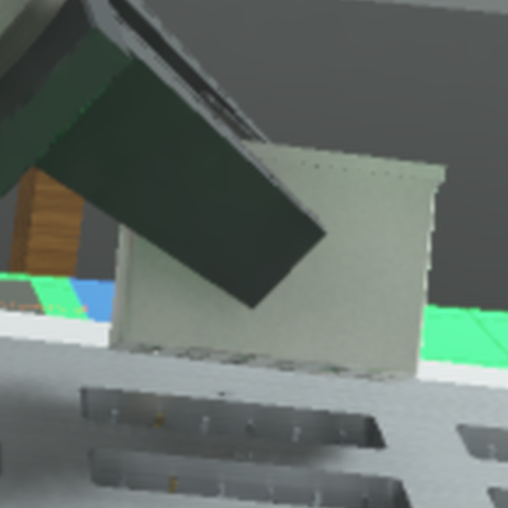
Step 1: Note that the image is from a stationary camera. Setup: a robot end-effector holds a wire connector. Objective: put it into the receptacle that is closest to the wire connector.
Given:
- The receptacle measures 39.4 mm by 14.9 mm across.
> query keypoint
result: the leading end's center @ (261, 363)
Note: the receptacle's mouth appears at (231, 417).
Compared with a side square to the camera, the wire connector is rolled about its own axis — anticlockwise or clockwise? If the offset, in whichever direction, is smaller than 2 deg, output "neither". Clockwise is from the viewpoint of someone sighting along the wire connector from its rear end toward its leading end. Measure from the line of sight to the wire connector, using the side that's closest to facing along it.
anticlockwise
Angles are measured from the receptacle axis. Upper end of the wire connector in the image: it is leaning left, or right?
left
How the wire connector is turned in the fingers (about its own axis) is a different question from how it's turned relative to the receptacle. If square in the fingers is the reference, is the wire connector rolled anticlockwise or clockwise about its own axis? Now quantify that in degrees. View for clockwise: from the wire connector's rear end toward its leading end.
0 deg
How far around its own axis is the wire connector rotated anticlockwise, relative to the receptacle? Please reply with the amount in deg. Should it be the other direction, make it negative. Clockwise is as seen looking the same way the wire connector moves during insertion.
2
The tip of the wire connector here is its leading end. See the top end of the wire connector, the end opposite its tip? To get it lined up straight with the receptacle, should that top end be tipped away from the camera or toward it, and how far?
Toward the camera, 21 degrees.
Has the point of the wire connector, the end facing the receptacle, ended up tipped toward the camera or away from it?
Toward the camera
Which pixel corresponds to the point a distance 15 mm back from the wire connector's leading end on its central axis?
(273, 248)
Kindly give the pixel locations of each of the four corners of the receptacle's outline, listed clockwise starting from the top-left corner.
(78, 385), (374, 415), (388, 450), (83, 420)
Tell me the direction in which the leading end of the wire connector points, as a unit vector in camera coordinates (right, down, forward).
[-0.10, 0.98, -0.18]
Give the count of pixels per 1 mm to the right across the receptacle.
7.7
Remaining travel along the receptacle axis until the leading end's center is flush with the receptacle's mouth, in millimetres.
7.6 mm
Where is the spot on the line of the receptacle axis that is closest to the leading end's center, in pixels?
(239, 361)
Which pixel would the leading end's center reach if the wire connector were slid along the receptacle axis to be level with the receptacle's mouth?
(253, 419)
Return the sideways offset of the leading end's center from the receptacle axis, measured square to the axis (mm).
2.9
